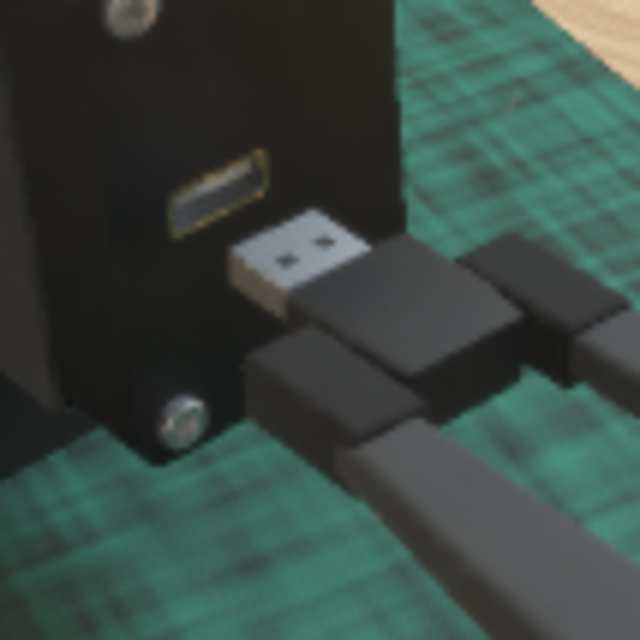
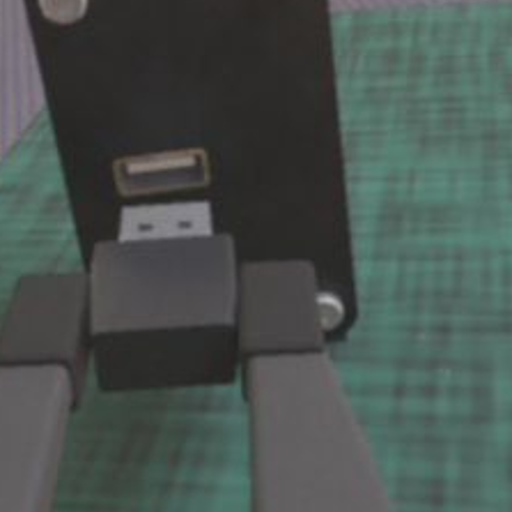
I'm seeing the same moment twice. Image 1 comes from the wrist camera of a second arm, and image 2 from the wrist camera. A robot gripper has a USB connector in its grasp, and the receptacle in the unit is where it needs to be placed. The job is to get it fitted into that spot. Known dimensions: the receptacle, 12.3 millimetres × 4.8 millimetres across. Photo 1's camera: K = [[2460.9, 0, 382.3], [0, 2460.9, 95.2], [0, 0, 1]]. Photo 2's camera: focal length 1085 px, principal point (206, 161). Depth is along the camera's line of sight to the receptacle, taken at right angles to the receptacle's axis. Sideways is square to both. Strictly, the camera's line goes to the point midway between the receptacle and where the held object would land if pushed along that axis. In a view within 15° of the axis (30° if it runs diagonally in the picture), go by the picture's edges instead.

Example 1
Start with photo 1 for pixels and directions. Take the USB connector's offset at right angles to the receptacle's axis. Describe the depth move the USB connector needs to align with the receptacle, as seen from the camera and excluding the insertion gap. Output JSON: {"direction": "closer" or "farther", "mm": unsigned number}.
{"direction": "closer", "mm": 2.5}
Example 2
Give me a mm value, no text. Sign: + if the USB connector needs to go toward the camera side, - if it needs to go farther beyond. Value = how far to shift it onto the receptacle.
2.5
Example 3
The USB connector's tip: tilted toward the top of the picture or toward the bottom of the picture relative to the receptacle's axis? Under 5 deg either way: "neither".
neither
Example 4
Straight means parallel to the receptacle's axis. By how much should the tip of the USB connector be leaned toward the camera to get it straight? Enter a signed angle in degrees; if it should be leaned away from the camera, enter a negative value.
-2°
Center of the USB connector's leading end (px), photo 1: (271, 245)
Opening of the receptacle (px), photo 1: (217, 194)
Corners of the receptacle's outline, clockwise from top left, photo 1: (170, 199), (260, 153), (263, 189), (175, 235)
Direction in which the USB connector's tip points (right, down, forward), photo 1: [-0.67, -0.40, 0.63]
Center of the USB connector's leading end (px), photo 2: (166, 218)
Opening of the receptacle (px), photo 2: (161, 172)
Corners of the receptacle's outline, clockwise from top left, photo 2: (117, 163), (201, 152), (206, 181), (122, 192)
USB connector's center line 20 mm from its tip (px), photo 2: (165, 303)
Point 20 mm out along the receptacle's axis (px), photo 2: (156, 244)
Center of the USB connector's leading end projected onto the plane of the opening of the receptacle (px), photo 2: (168, 189)
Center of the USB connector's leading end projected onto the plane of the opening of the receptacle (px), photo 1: (224, 213)
